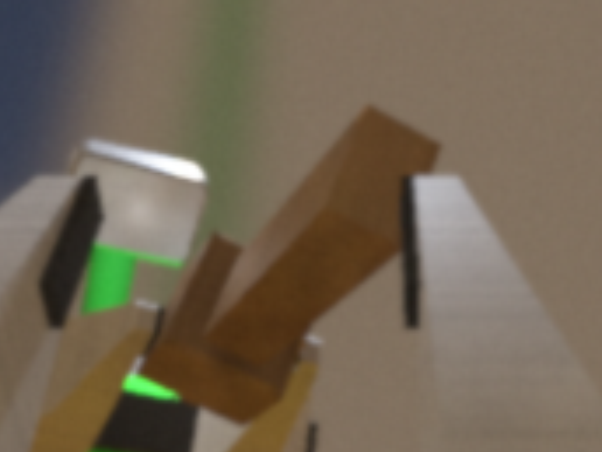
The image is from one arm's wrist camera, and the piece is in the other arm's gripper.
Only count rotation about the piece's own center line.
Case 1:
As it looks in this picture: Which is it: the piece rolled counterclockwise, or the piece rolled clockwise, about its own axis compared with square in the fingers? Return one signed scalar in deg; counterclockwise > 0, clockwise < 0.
-14.8

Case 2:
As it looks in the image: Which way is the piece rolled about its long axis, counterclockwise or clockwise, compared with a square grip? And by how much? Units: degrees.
14.8° clockwise

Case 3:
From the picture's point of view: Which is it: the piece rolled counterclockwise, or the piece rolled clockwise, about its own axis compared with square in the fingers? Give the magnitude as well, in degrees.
14.8° clockwise
